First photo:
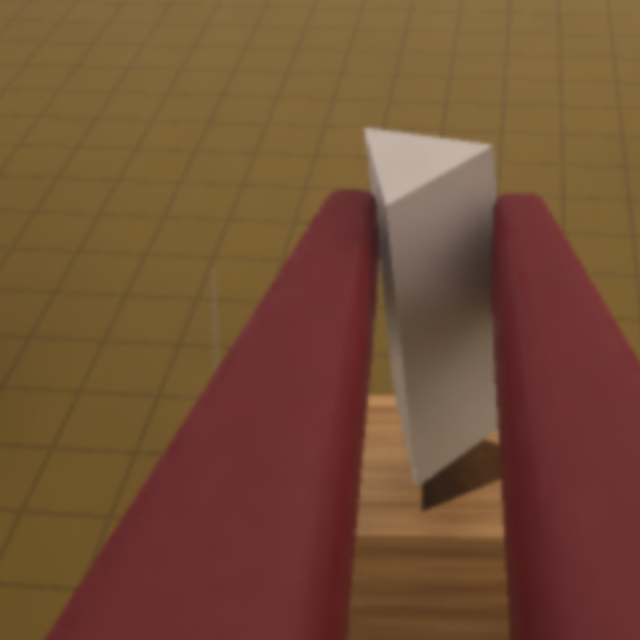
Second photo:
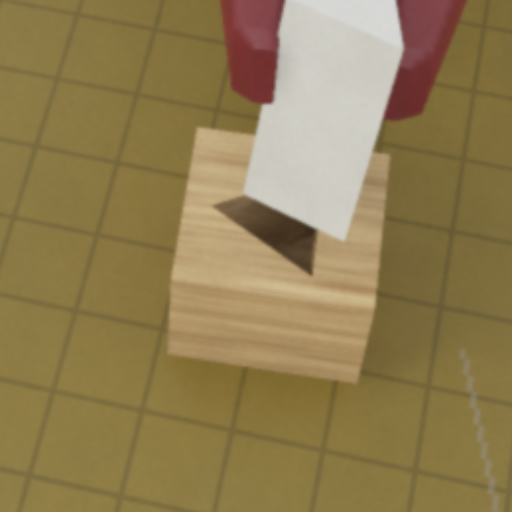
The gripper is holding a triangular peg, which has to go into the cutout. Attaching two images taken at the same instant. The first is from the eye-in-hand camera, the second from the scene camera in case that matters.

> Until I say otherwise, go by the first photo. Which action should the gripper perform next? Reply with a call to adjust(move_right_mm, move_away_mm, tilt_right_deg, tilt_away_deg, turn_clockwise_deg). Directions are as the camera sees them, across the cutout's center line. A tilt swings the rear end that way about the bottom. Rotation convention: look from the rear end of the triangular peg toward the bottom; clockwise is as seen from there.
adjust(2.3, 0.8, 4, 5, 11)
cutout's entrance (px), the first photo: [462, 461]
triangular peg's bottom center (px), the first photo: [439, 433]
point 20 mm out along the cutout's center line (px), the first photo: [463, 304]
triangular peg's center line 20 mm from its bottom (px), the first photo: [425, 283]
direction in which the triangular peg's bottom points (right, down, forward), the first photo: [0.08, 0.86, 0.50]
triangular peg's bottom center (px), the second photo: [306, 194]
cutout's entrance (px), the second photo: [282, 216]
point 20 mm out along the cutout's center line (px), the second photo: [296, 123]
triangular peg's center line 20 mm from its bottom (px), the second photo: [335, 87]
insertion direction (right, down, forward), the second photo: [0.00, 0.58, 0.82]
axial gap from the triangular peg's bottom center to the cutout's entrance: 4.3 mm
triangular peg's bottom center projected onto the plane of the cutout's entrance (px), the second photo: [303, 213]
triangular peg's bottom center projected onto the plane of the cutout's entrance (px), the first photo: [440, 466]
